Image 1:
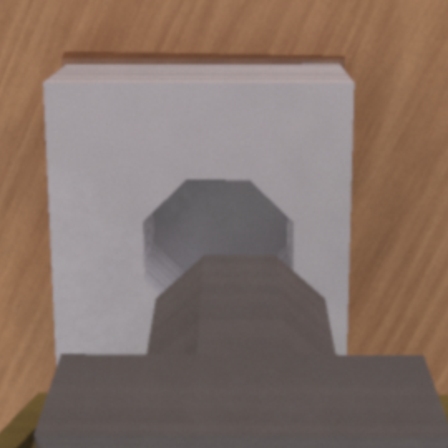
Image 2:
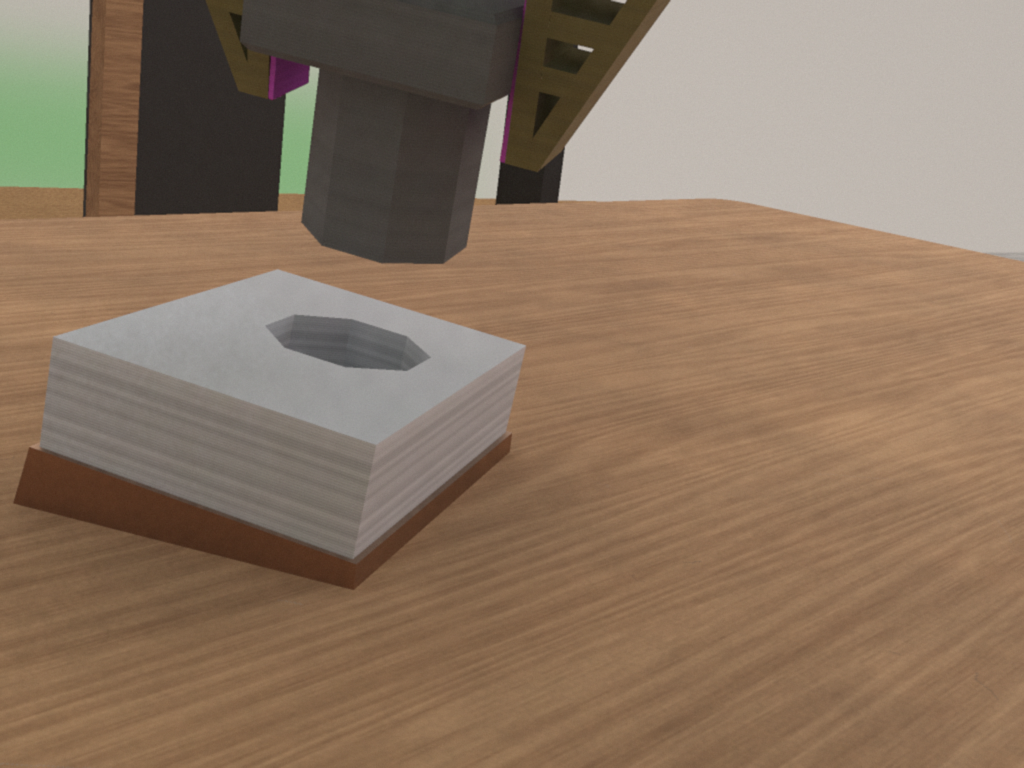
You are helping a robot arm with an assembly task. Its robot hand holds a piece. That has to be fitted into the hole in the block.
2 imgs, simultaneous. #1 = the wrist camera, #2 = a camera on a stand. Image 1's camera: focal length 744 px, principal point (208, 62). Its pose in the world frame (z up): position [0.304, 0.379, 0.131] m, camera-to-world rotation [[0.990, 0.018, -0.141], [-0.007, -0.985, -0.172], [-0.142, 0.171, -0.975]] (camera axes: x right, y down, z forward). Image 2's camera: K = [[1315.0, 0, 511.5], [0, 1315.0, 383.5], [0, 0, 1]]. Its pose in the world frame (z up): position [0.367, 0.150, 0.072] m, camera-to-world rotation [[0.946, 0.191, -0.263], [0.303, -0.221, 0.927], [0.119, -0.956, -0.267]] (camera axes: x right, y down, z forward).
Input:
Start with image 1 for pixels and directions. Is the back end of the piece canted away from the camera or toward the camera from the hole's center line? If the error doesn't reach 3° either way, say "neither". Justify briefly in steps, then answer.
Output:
If it were straight, the piece would be seen about 30° from end-on
It's seen about 37° from end-on
Its back end leans 37 - 30 = 7° away from the camera, so its tip points toward the camera
Answer: Away

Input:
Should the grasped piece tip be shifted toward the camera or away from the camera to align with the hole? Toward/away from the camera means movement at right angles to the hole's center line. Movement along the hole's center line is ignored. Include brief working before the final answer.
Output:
Image 1: tip at (240, 328), hole at (218, 251)
Image 2: tip at (384, 234), hole at (348, 341)
Let g be the gap along the axis, d the offset away from image 1's camera, and s the offset to the right in image 1
s ≈ 3.4 mm
In image 1 it looks 9.8 mm out along the axis: 0.41 g + 0.91 d - 0.03 s = 9.8
In image 2 it looks 16.3 mm out along the axis: 0.96 g - 0.27 d - 0.11 s = 16.3
Solving: g = 18.1 mm, d = 2.7 mm
Answer: Toward

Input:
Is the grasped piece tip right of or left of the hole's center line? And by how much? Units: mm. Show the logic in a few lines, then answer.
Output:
Tip at (240, 328), hole at (218, 251)
Gap along the axis ≈ 18.2 mm
Pushed straight in, it lands at (239, 267)
Its miss has a component of 21.7 px right
Scale that way ≈ 6.34 px/mm
Offset = 21.7 / 6.34 = 3.4 mm
Answer: Right, 3.4 mm

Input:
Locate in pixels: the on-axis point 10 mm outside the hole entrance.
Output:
(216, 280)

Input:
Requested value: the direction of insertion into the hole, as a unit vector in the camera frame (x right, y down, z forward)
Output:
[0.04, -0.17, 0.98]

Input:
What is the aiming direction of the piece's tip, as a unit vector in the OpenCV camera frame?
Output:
[0.03, -0.30, 0.95]

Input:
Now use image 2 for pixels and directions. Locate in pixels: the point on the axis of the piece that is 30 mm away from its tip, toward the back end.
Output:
(414, 28)

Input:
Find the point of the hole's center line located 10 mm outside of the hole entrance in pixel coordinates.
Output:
(360, 279)

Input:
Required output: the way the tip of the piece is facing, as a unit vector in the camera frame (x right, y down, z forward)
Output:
[-0.18, 0.89, 0.41]

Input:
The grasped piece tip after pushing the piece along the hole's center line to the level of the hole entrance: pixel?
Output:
(361, 351)

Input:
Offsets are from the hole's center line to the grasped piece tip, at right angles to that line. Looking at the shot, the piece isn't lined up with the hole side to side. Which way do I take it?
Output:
Left

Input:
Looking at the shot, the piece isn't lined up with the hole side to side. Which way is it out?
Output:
Right

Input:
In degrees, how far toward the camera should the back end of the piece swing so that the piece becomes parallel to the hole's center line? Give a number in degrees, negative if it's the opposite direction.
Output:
-7

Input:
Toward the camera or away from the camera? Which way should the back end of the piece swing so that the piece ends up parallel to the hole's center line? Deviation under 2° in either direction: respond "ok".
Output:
Away
